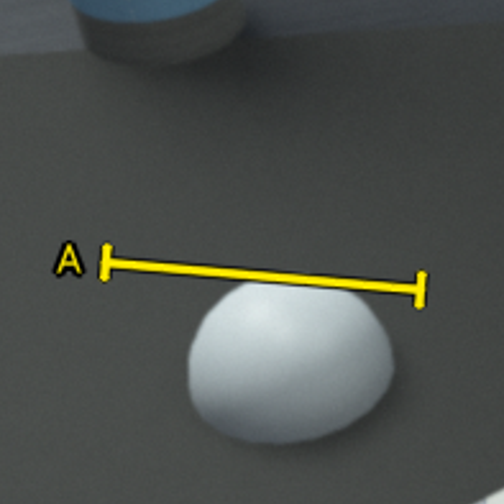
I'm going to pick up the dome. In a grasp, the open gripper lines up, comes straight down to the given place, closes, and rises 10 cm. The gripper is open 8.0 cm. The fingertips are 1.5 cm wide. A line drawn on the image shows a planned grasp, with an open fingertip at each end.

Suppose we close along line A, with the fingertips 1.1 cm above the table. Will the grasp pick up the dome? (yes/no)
no
